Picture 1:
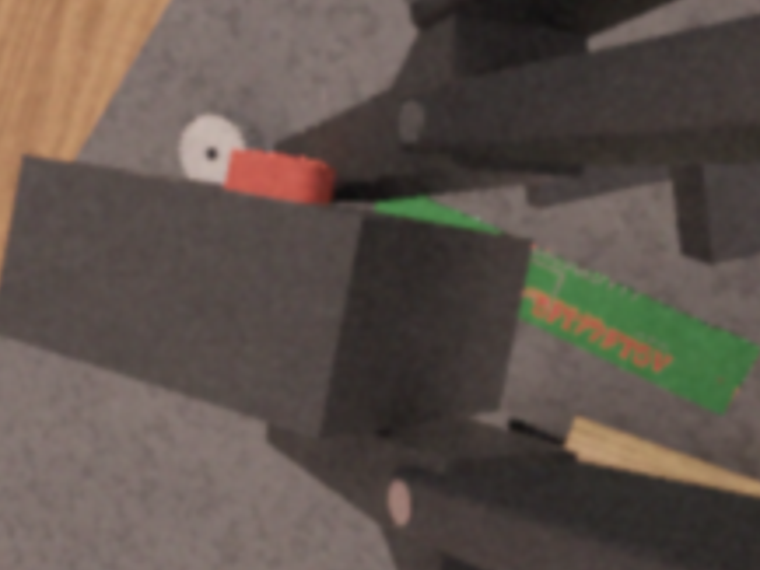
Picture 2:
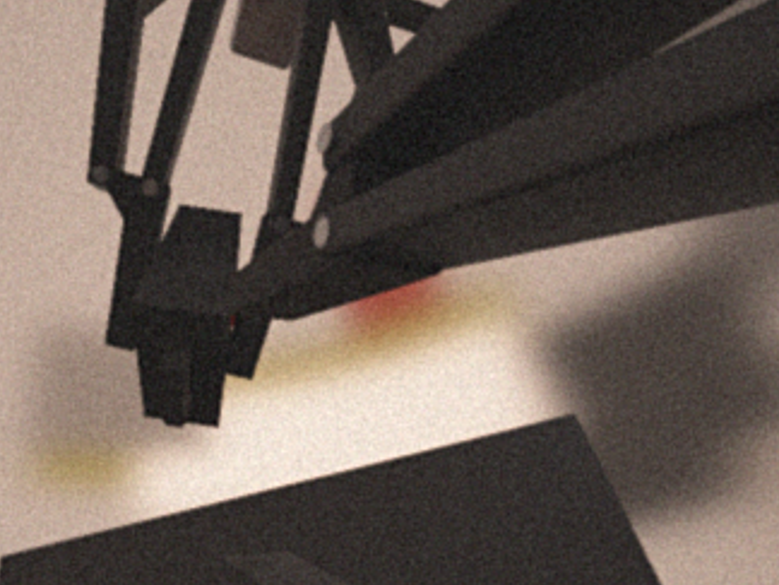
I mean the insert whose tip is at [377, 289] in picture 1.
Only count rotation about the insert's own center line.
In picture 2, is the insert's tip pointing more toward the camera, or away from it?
toward
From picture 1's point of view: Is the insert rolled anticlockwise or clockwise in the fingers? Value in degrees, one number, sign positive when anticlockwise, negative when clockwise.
-10
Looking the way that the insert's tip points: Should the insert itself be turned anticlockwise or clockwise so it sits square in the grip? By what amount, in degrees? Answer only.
10° anticlockwise
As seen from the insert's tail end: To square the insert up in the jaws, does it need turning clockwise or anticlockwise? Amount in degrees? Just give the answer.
10° anticlockwise
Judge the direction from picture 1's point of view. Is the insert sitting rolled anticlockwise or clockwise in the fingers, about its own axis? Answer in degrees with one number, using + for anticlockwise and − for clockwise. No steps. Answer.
-10
